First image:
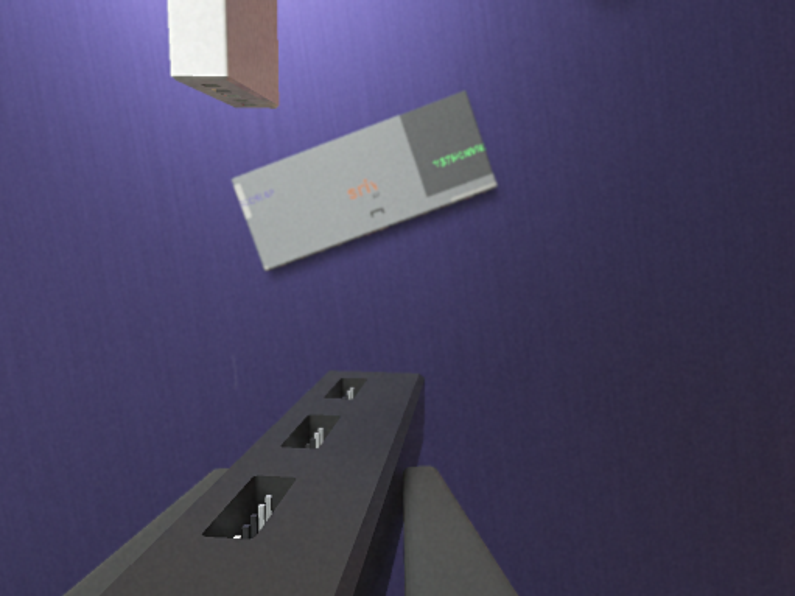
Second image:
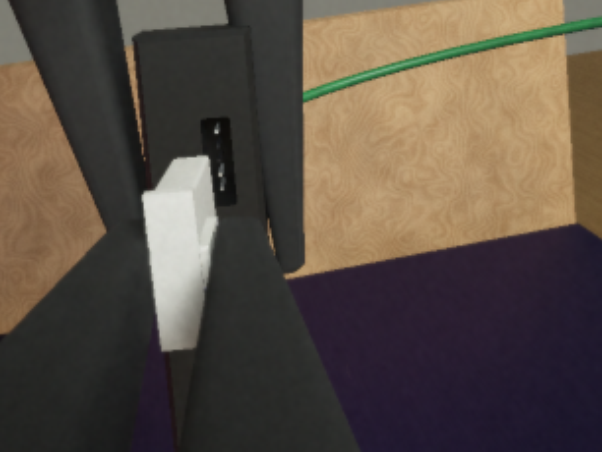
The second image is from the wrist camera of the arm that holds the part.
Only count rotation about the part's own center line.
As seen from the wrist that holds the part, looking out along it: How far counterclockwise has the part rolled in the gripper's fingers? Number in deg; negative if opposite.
5
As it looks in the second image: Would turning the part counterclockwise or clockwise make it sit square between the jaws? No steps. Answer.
Clockwise
